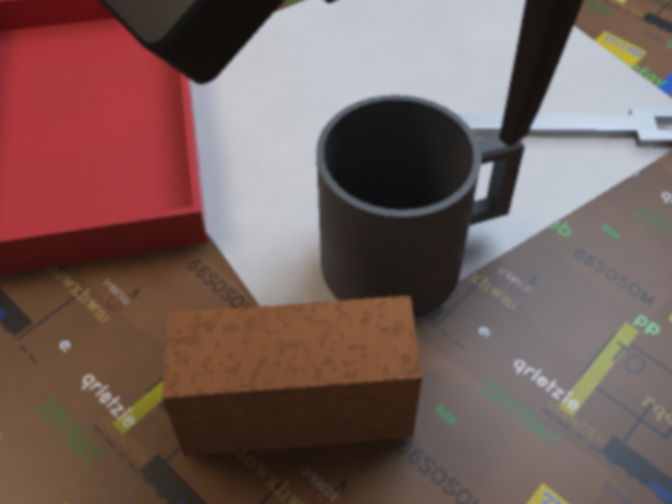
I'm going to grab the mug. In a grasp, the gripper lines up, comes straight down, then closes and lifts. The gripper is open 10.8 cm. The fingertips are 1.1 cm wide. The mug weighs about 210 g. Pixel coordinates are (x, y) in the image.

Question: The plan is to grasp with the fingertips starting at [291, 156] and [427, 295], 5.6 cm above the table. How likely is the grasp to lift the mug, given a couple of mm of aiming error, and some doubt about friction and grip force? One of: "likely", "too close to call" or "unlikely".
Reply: too close to call
